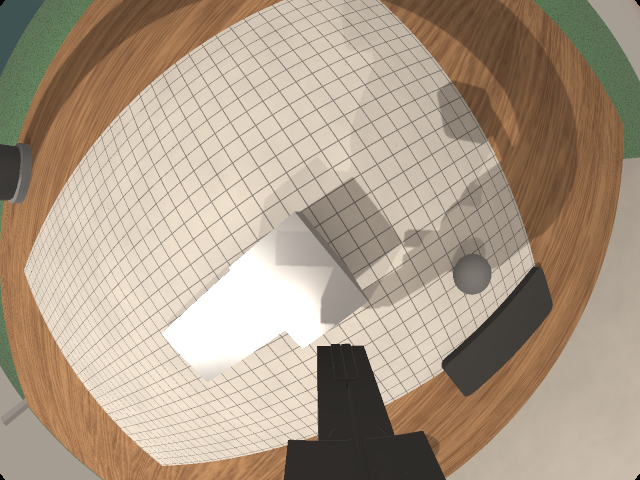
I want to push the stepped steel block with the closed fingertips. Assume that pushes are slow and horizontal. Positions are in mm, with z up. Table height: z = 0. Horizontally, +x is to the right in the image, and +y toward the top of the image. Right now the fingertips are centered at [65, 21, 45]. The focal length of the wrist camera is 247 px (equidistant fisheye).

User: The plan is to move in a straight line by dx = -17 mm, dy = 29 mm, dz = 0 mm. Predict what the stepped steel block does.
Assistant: It slides, and turns counterclockwise by about 10° (seen from above).

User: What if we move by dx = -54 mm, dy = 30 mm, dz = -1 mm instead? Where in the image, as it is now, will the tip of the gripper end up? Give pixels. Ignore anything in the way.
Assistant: [249, 306]

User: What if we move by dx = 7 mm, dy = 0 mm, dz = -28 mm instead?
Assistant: [346, 331]
